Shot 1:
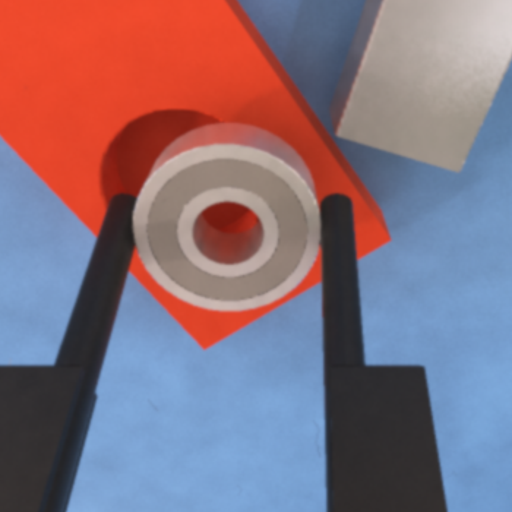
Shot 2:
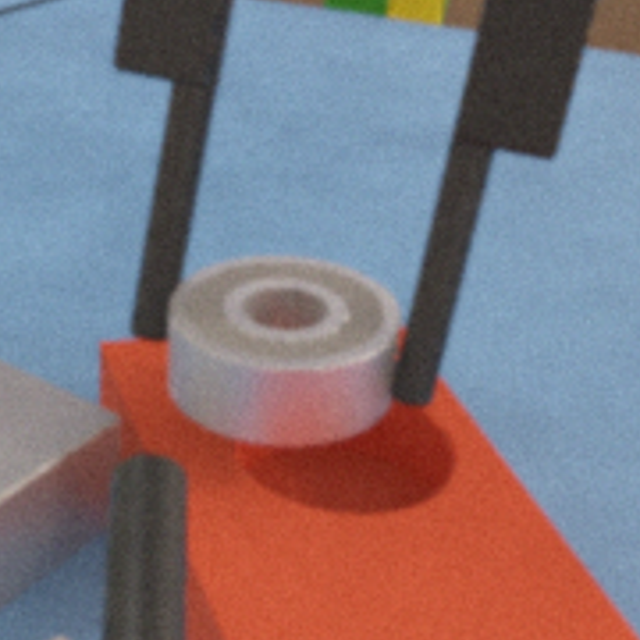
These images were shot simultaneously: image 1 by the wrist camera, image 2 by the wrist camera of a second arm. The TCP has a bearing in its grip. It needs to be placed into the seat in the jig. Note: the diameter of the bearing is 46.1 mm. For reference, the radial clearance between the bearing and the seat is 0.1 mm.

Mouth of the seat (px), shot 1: (182, 188)
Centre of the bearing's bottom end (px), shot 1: (232, 205)
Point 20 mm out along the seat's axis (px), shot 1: (170, 218)
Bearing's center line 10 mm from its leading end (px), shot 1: (229, 221)
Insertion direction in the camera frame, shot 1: [-0.03, -0.44, 0.90]
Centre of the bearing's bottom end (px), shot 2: (280, 382)
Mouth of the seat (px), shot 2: (344, 444)
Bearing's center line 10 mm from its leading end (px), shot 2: (283, 339)
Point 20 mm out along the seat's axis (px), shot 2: (356, 362)
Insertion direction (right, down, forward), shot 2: [-0.06, 0.79, 0.61]
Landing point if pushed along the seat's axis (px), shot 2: (275, 427)
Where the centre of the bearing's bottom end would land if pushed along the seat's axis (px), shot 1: (235, 189)
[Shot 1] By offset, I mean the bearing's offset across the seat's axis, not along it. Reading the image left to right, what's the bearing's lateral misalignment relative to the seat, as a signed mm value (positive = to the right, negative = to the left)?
+14 mm
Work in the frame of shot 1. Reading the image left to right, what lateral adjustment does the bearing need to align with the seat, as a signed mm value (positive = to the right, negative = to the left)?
-14 mm
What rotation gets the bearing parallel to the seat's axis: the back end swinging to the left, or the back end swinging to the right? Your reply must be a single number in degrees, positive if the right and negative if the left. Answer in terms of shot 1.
-2
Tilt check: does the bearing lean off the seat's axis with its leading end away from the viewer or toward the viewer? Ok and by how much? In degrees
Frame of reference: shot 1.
1° away
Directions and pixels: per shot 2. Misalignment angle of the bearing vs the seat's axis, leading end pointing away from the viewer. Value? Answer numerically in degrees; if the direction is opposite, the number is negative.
0
